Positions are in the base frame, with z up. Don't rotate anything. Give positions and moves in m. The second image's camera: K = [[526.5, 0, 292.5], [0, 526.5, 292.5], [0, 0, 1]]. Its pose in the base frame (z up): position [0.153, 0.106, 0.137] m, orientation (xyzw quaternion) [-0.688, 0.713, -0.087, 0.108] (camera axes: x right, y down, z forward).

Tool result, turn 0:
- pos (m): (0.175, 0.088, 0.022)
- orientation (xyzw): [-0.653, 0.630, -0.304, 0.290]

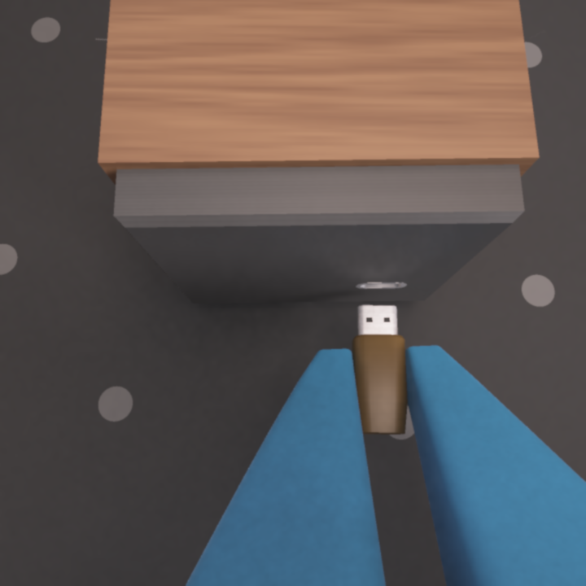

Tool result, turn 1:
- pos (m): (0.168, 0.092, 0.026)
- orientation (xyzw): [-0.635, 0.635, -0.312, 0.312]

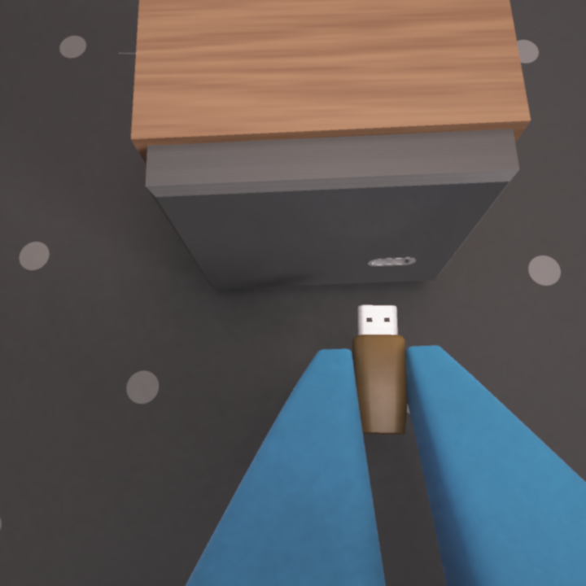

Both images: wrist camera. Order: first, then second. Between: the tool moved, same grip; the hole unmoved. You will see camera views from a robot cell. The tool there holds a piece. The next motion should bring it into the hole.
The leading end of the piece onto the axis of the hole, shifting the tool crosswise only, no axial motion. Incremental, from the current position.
(0.000, -0.004, -0.002)

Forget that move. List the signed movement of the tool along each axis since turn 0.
(-0.007, 0.004, 0.004)

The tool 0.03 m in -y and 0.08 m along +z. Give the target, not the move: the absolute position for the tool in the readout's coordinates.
(0.168, 0.062, 0.106)
